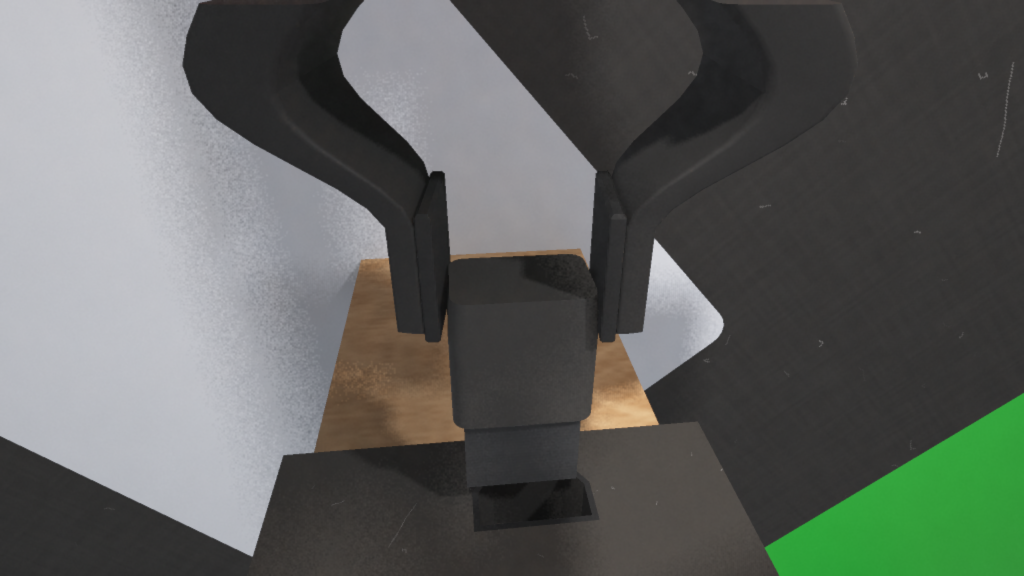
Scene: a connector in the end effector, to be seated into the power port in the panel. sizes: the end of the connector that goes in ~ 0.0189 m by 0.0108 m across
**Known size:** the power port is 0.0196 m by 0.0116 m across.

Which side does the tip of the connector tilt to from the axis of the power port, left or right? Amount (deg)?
0°
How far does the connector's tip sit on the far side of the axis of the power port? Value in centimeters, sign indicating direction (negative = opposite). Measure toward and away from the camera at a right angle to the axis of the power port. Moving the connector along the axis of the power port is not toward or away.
0.22
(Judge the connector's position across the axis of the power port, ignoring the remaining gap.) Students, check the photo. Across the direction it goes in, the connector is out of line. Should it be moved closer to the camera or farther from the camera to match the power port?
Closer
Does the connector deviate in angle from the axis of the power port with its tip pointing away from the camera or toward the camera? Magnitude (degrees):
0°
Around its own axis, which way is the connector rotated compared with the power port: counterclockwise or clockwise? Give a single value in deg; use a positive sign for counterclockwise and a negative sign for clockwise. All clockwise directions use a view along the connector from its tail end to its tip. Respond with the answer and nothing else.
0
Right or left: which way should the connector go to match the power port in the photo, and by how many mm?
Right, 2.6 mm
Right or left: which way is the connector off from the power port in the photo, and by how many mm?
Left, 2.6 mm
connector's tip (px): (518, 460)
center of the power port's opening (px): (532, 493)
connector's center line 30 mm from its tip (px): (520, 321)
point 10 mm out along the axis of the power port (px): (533, 454)
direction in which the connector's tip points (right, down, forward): [-0.01, 0.86, 0.50]
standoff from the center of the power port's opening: 0.62 cm
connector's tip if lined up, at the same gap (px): (532, 469)
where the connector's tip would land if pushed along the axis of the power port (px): (518, 483)
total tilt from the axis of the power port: 0°
